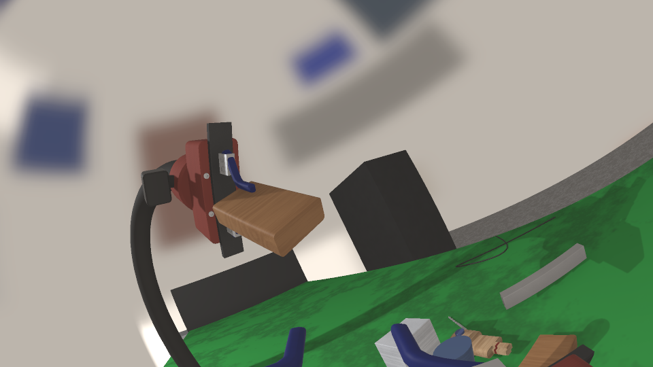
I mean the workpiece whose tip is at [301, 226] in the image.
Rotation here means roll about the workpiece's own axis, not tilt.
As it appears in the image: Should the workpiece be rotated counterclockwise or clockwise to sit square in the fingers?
Clockwise
